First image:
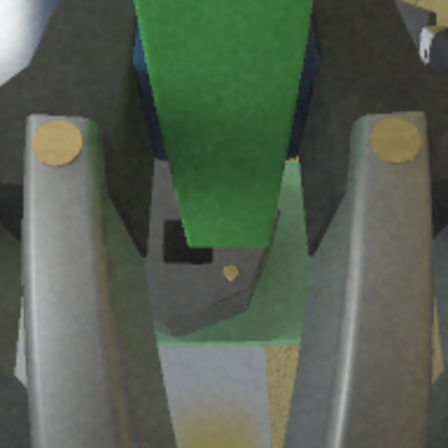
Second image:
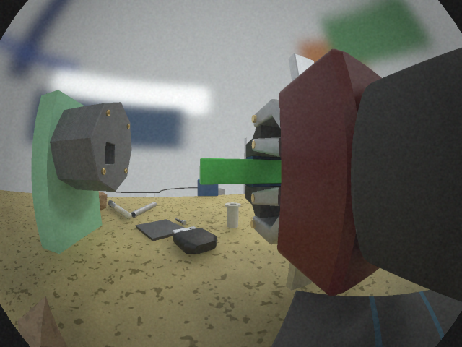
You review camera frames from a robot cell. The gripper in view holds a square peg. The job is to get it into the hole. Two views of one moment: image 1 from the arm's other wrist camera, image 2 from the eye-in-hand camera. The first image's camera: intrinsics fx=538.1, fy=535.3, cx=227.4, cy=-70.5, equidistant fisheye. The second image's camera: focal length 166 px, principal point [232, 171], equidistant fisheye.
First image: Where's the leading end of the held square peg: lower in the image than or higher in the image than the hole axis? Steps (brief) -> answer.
Tip at [228, 211], hole at [188, 241]
Gap along the axis ≈ 67.8 mm
Pushed straight in, it lands at [228, 284]
Its miss has a component of 43.0 px toward the bottom of the picture
Scale that way ≈ 3.01 px/mm
Offset = 43.0 / 3.01 = 14.3 mm
Final answer: Lower
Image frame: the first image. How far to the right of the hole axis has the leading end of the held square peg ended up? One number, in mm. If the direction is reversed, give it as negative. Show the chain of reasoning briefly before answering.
Tip at [228, 211], hole at [188, 241]
Gap along the axis ≈ 67.8 mm
Pushed straight in, it lands at [228, 284]
Its miss has a component of 40.7 px to the right
Scale that way ≈ 3.34 px/mm
Offset = 40.7 / 3.34 = 12.2 mm
Final answer: 12.2
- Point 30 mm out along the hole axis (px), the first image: [181, 208]
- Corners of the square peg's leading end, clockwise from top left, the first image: [189, 176], [266, 175], [270, 246], [187, 247]
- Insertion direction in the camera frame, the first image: [0.00, 0.77, 0.64]
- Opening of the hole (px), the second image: [110, 153]
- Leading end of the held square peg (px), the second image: [200, 171]
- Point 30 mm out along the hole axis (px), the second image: [146, 153]
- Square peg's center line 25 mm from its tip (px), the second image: [240, 171]
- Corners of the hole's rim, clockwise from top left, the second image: [106, 141], [115, 144], [114, 164], [105, 164]
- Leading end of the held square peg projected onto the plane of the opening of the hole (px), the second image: [99, 170]
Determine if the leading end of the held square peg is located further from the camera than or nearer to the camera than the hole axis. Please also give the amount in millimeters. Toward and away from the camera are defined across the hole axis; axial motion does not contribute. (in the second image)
15.0 mm nearer
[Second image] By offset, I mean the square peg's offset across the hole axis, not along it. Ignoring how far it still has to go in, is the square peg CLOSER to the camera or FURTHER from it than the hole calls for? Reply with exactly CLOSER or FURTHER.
CLOSER
